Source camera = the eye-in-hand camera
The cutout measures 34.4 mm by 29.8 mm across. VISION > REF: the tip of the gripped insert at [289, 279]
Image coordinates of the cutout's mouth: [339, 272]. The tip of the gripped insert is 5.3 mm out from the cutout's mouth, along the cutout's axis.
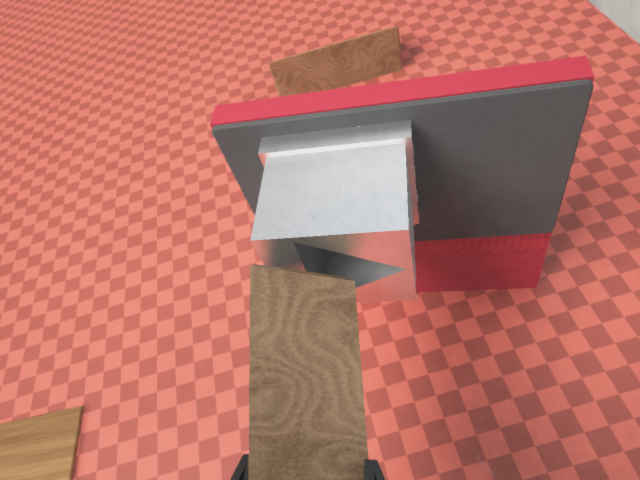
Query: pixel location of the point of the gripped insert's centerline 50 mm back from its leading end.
[293, 470]
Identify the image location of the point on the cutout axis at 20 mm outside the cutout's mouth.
[335, 334]
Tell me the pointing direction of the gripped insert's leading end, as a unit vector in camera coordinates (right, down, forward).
[-0.05, -0.93, 0.37]
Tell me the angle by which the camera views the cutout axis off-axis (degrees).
58 degrees
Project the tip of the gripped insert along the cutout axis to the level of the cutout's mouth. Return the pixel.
[291, 263]
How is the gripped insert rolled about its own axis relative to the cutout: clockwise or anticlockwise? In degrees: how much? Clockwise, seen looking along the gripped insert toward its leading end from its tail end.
clockwise, 14 degrees
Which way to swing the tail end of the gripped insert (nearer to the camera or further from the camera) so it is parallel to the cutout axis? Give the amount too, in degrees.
nearer, 13 degrees
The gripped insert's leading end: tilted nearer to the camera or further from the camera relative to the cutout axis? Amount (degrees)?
nearer, 13 degrees
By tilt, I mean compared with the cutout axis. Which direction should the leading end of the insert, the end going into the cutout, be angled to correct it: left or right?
right
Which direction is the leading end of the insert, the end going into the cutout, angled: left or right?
left
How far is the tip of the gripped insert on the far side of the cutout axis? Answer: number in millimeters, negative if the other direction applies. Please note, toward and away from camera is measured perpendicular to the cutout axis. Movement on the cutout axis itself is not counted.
-2.4
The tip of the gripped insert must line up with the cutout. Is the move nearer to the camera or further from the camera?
further
